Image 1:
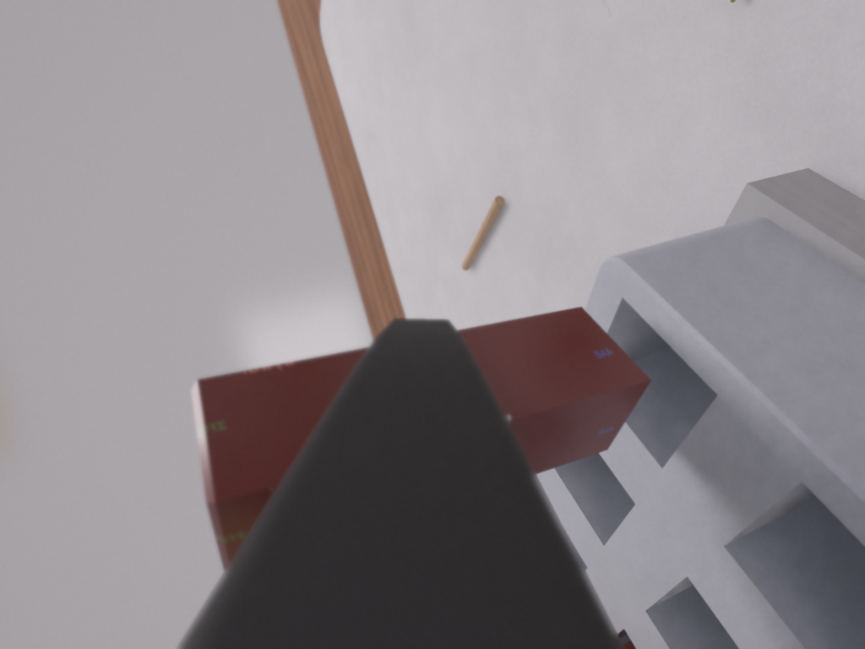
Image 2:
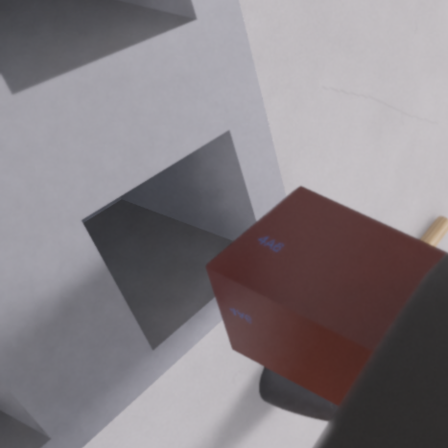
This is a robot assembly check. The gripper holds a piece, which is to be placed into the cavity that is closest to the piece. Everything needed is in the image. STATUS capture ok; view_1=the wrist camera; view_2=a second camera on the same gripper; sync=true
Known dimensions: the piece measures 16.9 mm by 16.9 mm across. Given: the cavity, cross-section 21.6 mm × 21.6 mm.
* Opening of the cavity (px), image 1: (642, 384)
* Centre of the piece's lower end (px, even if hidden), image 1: (598, 377)
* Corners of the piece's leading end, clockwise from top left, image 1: (586, 312), (649, 378), (610, 441), (557, 375)
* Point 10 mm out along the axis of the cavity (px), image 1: (594, 402)
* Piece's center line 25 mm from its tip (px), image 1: (464, 412)
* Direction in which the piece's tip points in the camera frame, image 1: [0.90, -0.16, 0.40]
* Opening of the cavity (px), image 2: (191, 239)
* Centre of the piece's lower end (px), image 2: (261, 265)
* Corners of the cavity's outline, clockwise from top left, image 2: (81, 220), (229, 129), (265, 253), (152, 350)
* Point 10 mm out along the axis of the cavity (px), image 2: (252, 263)
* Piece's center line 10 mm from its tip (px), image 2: (324, 296)
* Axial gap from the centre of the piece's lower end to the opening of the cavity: 8.5 mm
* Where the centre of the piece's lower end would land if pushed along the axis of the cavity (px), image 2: (211, 246)
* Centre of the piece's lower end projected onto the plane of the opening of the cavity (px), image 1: (639, 362)

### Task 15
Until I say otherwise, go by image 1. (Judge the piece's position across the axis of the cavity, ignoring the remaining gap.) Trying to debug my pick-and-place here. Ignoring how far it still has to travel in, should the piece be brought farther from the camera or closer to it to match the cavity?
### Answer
Farther

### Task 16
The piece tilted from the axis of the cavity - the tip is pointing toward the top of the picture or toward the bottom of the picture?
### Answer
Down

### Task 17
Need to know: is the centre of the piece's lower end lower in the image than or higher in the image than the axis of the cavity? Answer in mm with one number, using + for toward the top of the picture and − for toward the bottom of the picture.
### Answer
3.5

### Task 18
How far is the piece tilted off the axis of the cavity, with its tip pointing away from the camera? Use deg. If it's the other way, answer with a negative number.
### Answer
7

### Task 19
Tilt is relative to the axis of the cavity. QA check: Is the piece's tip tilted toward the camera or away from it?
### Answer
The tip is tilted 7° away from the camera.

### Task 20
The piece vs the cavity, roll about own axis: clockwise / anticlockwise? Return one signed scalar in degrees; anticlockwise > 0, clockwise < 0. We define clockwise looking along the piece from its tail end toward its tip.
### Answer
3

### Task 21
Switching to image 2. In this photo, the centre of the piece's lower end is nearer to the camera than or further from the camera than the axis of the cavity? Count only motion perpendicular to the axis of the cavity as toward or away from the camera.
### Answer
Further
